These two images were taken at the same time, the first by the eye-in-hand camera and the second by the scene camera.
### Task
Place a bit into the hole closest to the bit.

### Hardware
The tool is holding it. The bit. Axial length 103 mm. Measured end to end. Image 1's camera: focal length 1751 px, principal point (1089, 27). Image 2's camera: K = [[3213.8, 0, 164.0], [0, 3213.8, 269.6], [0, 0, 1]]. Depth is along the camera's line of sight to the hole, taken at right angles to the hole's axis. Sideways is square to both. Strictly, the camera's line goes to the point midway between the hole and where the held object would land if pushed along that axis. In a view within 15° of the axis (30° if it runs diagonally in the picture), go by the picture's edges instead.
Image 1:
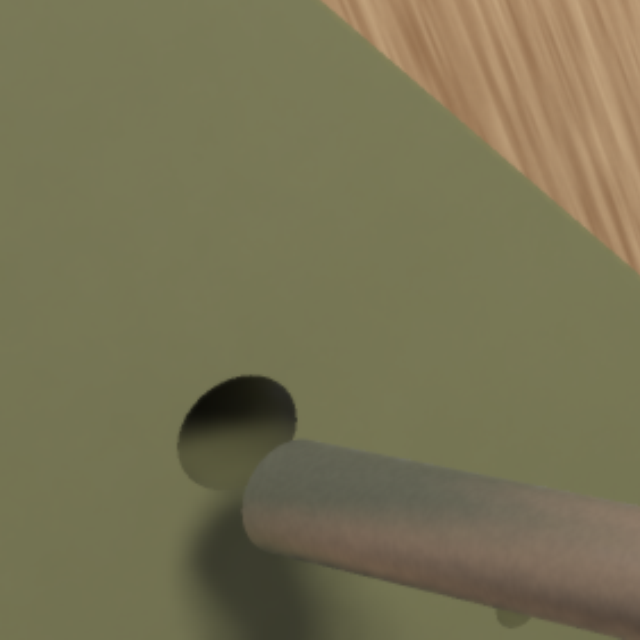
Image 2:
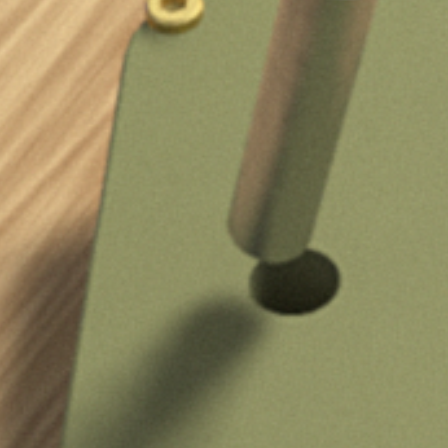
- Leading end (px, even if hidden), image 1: (283, 494)
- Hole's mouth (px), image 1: (238, 432)
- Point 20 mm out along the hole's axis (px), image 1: (352, 507)
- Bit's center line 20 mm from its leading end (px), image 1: (458, 533)
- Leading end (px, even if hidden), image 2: (268, 231)
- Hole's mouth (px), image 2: (294, 281)
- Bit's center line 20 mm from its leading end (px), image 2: (297, 119)
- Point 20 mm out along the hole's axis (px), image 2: (281, 154)
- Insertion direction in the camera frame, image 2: [0.10, 0.67, 0.74]
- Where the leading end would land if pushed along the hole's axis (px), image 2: (274, 289)
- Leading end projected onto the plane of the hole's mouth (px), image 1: (233, 460)
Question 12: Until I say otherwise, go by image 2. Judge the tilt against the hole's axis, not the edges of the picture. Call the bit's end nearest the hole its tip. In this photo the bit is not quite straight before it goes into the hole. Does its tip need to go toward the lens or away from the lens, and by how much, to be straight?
Toward the lens, 8.4°
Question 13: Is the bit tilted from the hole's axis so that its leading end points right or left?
Left
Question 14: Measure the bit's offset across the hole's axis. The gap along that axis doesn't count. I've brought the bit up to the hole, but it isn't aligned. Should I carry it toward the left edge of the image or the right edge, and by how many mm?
The right edge, 2 mm
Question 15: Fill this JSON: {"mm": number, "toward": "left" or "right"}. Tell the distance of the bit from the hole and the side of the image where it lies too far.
{"mm": 2, "toward": "left"}
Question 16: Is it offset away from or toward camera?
Toward
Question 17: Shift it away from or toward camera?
Away
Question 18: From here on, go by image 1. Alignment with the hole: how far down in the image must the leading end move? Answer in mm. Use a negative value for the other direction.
-2
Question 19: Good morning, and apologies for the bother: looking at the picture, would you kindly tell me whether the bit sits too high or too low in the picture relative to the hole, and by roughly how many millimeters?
Too low, by 2 mm
